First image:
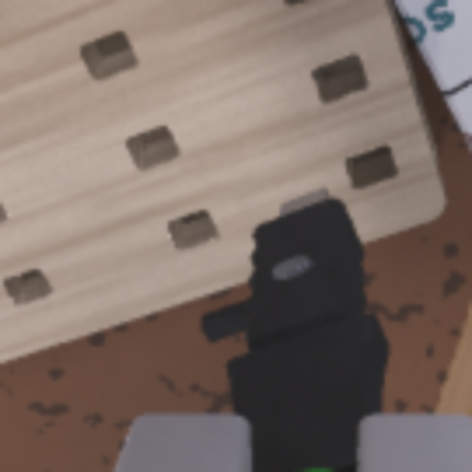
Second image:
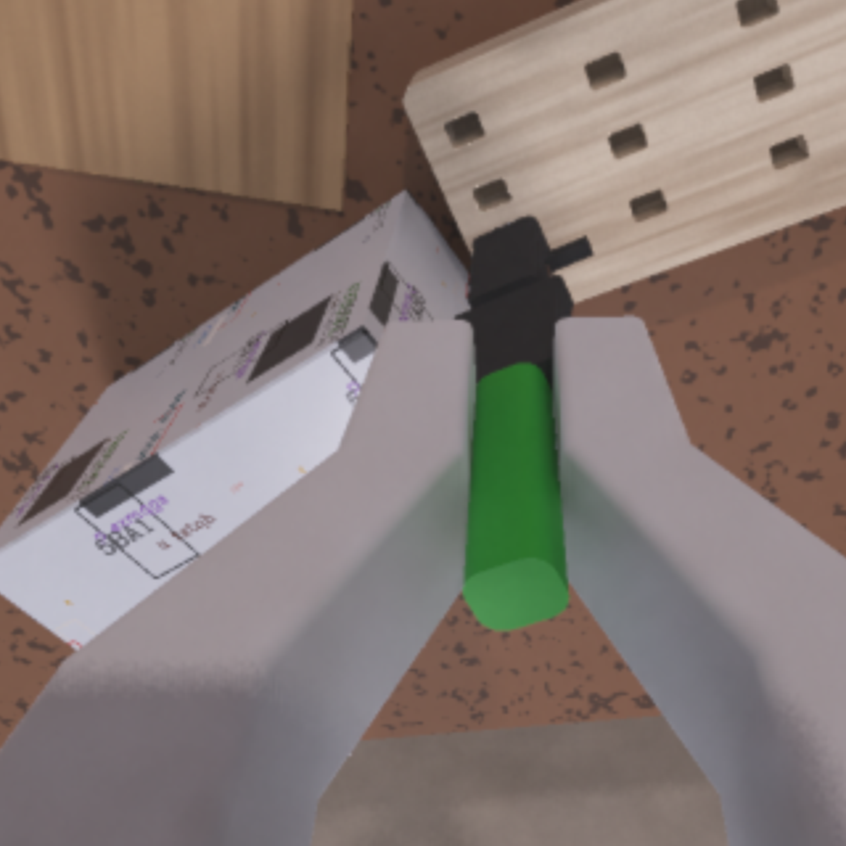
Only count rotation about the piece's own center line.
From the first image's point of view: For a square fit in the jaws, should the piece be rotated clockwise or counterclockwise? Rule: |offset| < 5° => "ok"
Clockwise

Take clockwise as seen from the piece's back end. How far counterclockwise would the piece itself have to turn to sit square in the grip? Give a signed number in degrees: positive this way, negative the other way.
-22.3

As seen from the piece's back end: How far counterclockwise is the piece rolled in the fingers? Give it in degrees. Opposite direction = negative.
22.3
